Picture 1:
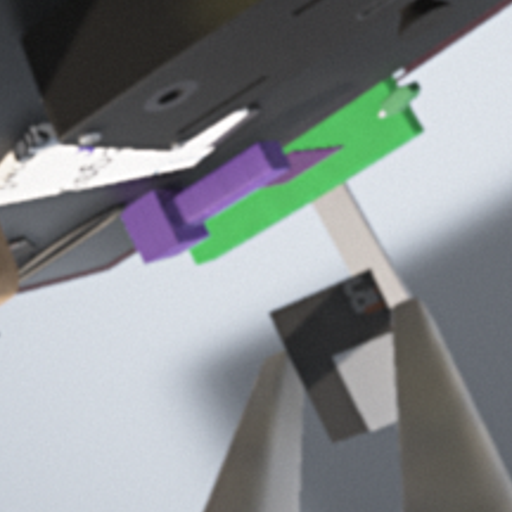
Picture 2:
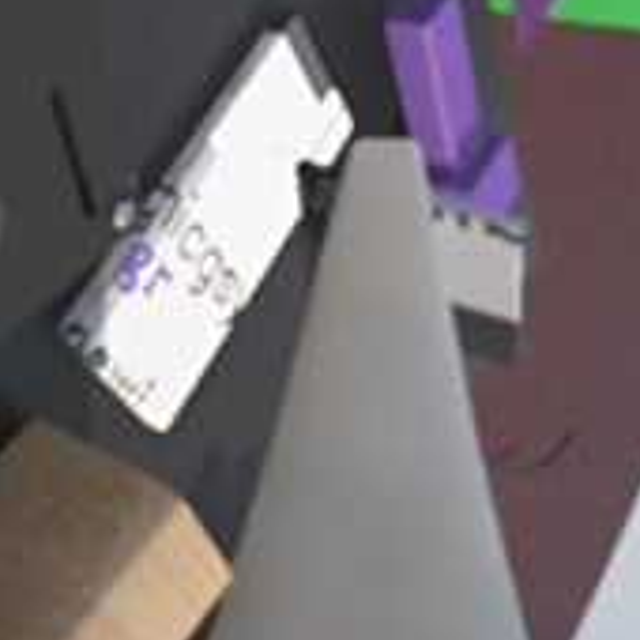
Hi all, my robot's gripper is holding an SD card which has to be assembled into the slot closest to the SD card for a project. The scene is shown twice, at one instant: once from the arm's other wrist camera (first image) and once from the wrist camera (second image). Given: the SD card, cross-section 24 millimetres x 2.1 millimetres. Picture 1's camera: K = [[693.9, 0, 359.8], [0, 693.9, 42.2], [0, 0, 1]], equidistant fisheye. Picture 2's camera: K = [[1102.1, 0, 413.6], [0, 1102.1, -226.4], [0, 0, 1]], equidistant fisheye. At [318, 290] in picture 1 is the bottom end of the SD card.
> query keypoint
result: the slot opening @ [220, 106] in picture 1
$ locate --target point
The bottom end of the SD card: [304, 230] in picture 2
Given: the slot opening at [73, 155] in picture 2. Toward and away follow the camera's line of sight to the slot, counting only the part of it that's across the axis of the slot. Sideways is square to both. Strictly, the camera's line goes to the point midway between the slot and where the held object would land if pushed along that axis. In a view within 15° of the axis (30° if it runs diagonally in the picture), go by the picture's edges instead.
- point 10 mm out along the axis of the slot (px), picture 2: [117, 170]
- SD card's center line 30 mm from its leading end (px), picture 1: [380, 416]
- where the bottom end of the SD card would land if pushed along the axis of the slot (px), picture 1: [220, 106]
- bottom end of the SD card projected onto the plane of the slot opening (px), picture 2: [73, 156]
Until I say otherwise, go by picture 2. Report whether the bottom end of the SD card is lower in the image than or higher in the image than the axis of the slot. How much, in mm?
0 mm
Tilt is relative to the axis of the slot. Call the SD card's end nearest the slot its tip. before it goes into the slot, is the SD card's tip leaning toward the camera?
yes
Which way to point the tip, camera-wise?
Away from the camera.
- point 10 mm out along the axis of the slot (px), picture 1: [241, 145]
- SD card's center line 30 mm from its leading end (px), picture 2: [508, 295]
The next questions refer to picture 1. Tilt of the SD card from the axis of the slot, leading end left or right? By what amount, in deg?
right, 3.9°
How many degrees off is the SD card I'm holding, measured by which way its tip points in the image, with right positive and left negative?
3.9°
